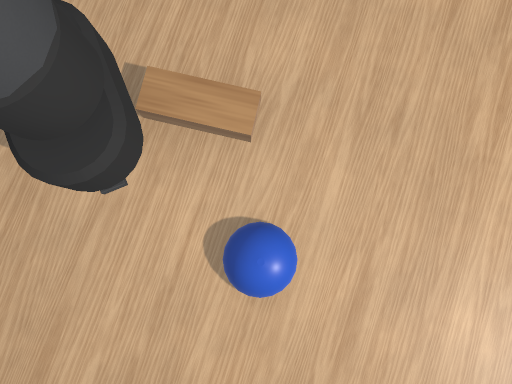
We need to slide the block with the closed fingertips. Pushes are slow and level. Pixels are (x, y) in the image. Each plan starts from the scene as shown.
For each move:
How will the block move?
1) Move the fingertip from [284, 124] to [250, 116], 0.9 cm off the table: It slides along with almost no turn.
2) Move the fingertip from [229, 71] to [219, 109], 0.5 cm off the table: It slides, and turns clockwise by about 30° (seen from above).
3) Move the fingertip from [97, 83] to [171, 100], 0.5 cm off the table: It slides along with almost no turn.
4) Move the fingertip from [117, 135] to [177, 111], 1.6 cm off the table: It slides, and turns clockwise by about 20° (seen from above).
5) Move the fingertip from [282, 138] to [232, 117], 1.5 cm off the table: It slides along with almost no turn.
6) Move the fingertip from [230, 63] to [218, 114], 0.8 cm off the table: It slides, and turns clockwise by about 35° (seen from above).
